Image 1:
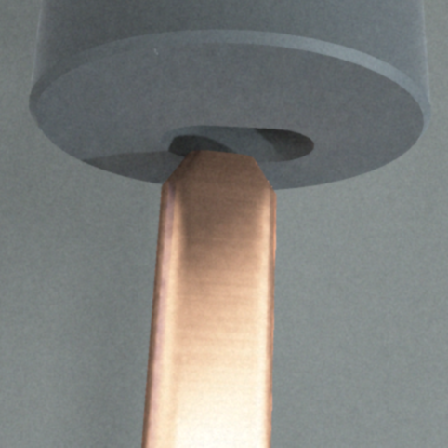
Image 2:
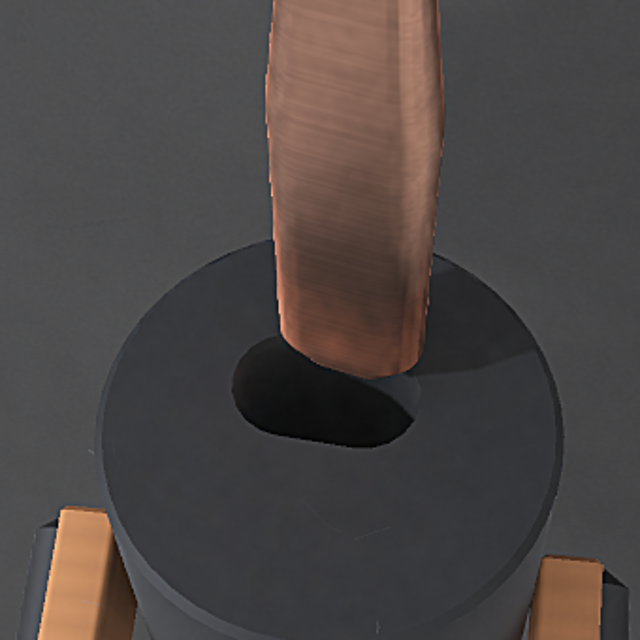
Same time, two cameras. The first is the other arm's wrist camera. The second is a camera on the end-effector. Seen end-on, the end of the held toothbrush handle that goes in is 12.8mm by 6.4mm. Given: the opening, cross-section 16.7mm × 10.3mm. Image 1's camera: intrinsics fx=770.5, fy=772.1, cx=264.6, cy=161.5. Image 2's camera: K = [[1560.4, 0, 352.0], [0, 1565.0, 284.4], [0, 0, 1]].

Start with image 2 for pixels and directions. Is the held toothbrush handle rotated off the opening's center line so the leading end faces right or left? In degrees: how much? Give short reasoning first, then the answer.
Leading end at (351, 354)
30 mm back along its center line: (354, 153)
If it were straight, that would be at (346, 149)
The difference has a component of 7.1 px right
At about 13.79 px/mm, that's 7.1 / 13.79 = 0.5 mm
Its rear end leans asin(0.5 / 30) = 1° that way, so its leading end points left
Final answer: 1 deg left
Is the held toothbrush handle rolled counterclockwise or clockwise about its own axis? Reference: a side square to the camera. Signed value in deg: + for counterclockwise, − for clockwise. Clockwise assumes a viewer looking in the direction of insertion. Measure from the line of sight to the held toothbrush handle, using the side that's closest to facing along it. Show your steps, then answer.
Across its leading end, its midline runs from (310, 342) to (392, 366)
Square to the camera, that would run from (308, 353) to (394, 355)
So it's rolled about 17° clockwise
Final answer: -17
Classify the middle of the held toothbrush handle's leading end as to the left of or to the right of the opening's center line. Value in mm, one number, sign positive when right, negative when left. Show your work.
Leading end at (351, 354), opening at (326, 389)
Gap along the axis ≈ 0.2 mm
Pushed straight in, it lands at (351, 355)
Its miss has a component of 26.5 px right
Scale that way ≈ 11.31 px/mm
Offset = 26.5 / 11.31 = 2.3 mm
Final answer: +2.3
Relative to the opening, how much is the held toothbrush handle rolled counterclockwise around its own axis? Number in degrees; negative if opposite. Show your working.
Across its leading end, its midline runs from (310, 342) to (392, 366)
Matched to the opening, that would run from (308, 347) to (393, 361)
So it's rolled about 8° clockwise
Final answer: -8
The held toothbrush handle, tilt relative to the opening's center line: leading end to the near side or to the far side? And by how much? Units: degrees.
1 deg to the far side
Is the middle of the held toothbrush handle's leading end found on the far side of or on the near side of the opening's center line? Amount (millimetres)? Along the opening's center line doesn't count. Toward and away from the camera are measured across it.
3.3 mm to the far side
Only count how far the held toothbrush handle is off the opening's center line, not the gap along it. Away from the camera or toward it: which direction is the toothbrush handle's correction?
Toward the camera.
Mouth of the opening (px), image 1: (237, 144)
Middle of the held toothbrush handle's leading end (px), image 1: (221, 158)
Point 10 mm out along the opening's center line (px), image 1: (235, 235)
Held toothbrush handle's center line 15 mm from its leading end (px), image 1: (214, 291)
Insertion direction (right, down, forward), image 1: [0.01, -0.94, 0.34]
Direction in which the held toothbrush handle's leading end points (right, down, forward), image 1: [0.03, -0.94, 0.35]
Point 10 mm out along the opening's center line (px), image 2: (323, 332)
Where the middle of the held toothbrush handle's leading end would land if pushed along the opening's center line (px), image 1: (221, 156)
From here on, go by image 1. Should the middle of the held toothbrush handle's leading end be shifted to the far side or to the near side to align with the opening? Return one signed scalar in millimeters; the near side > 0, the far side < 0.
+3.7
